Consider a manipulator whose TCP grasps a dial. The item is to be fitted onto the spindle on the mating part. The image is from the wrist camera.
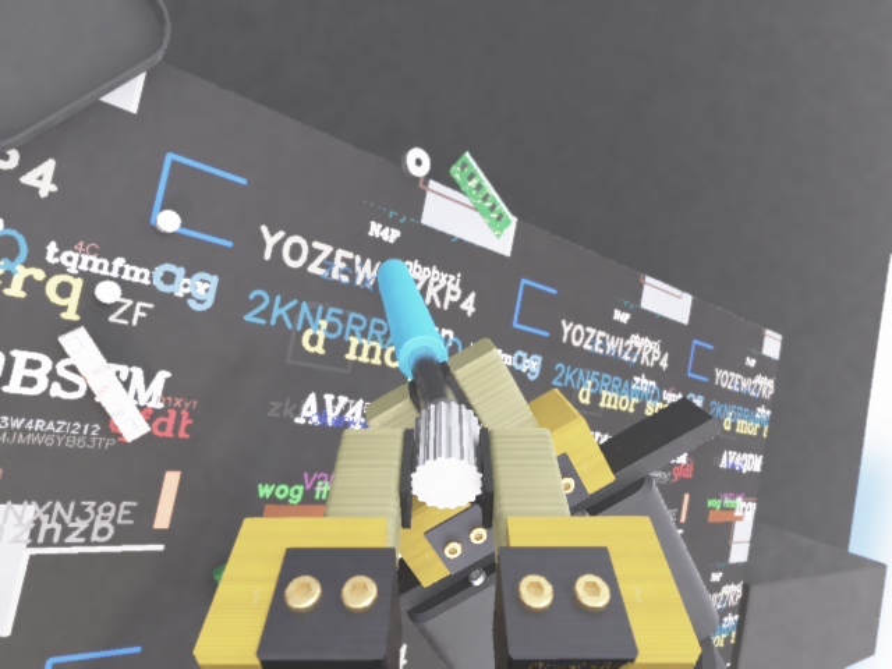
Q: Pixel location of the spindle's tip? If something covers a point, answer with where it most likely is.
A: (442, 414)
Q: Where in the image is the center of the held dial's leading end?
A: (446, 426)
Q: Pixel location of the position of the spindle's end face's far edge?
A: (447, 428)
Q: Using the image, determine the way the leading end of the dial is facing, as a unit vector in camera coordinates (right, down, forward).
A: [0.00, -0.53, 0.85]
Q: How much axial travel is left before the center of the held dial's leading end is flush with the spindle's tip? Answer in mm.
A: 6.0 mm
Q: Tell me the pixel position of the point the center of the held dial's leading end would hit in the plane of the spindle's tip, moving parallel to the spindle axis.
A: (442, 414)
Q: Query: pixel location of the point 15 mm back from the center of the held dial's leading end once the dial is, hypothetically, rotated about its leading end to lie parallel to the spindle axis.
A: (459, 464)
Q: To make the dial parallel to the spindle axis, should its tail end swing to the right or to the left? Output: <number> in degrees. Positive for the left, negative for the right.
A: -12.7
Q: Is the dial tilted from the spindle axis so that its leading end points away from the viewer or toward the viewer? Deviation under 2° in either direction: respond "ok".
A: toward
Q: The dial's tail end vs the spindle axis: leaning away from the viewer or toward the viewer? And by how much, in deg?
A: away, 7.5°
